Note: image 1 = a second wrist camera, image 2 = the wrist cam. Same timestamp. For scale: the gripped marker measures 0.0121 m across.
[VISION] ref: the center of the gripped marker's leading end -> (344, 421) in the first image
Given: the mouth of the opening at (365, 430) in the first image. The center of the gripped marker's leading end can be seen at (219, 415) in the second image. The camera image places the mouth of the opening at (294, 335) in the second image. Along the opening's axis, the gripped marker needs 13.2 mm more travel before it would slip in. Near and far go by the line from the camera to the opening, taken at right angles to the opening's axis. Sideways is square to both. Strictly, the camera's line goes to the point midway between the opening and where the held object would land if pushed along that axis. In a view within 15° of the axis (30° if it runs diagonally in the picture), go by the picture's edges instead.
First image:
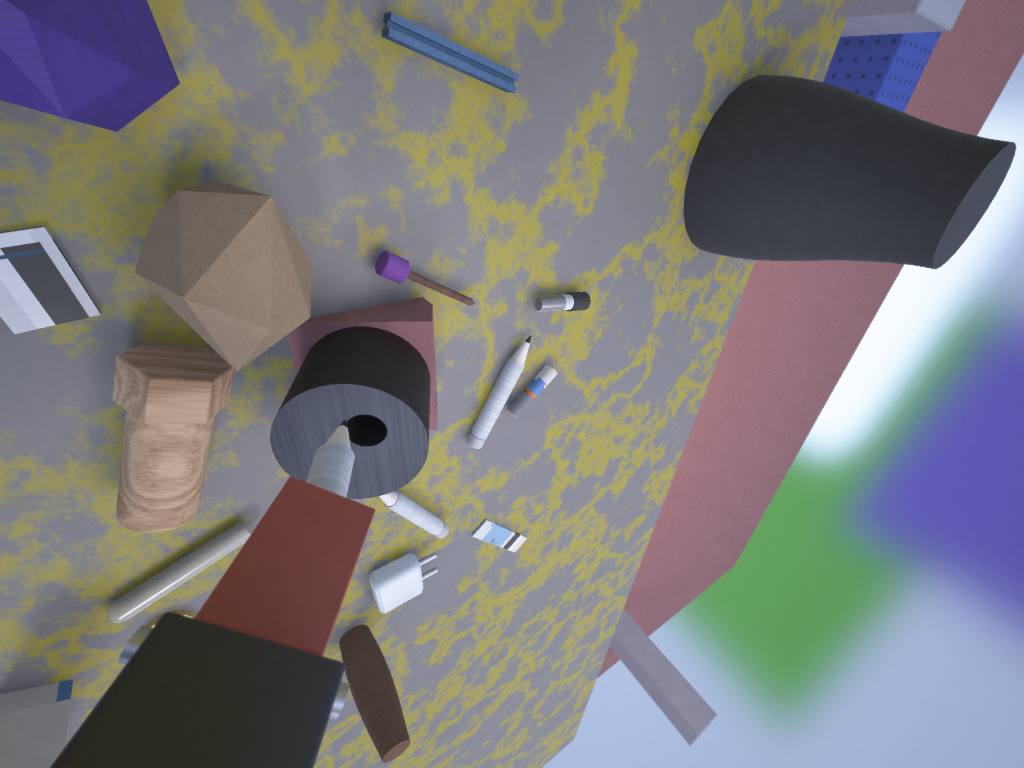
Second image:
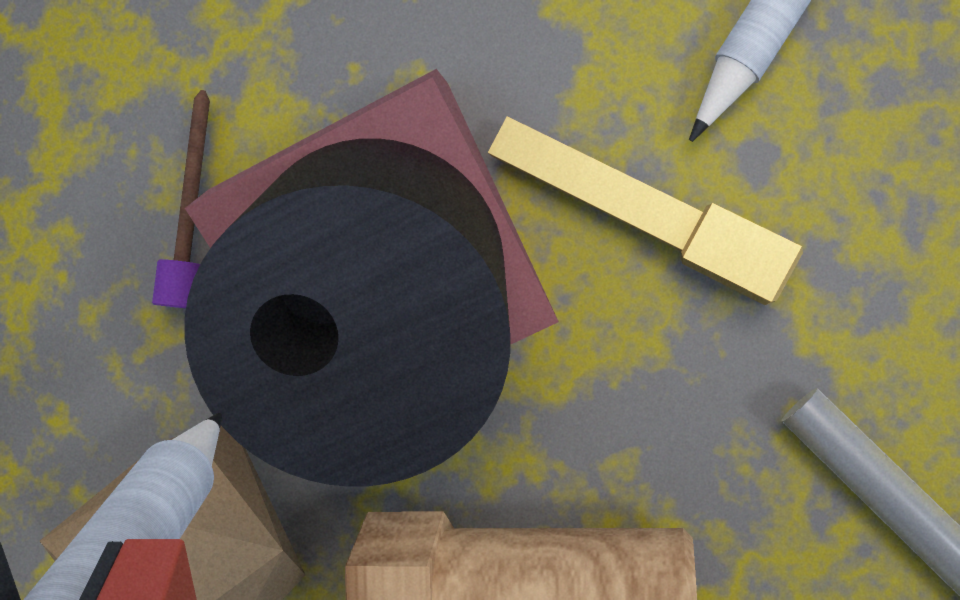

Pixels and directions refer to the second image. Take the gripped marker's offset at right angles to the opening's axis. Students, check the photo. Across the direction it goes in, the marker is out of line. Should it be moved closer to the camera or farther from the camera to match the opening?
Closer
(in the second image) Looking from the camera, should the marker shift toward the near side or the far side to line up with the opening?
Near side
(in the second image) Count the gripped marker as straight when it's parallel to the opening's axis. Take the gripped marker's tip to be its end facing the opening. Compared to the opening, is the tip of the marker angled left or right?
Right.
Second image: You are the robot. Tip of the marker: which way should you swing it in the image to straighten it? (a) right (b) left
b
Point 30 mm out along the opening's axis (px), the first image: (354, 484)
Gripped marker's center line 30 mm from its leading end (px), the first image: (329, 477)
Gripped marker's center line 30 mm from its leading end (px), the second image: (152, 506)
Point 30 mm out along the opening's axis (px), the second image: (258, 406)
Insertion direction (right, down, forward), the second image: [0.00, -0.34, 0.94]
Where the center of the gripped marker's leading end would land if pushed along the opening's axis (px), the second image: (237, 384)
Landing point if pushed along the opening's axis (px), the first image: (350, 400)
